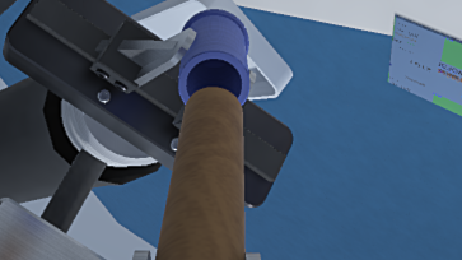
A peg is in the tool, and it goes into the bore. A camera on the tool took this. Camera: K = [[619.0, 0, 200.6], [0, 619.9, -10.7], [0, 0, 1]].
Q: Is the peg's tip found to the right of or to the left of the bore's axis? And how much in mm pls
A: 0 mm

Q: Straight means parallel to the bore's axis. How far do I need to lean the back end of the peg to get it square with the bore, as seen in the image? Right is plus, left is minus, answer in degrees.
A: 2.1°

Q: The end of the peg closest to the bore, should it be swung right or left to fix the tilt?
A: It should be swung left.

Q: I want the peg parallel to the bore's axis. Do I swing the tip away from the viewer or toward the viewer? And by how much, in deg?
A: Toward, 0.6 deg

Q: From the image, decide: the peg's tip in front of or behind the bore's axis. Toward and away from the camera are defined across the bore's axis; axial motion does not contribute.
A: Behind

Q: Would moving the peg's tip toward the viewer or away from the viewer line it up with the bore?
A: Toward
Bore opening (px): (214, 84)
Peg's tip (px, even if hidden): (213, 111)
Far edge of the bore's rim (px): (213, 110)
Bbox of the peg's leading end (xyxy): [192, 91, 235, 131]
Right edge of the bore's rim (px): (242, 85)
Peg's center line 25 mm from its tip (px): (209, 159)
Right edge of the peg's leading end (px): (235, 111)
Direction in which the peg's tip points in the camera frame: [0.06, -0.24, 0.97]
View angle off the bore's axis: 23.4 deg
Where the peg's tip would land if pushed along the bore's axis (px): (213, 91)
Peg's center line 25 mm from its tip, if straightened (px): (213, 160)
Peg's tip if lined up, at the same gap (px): (214, 104)
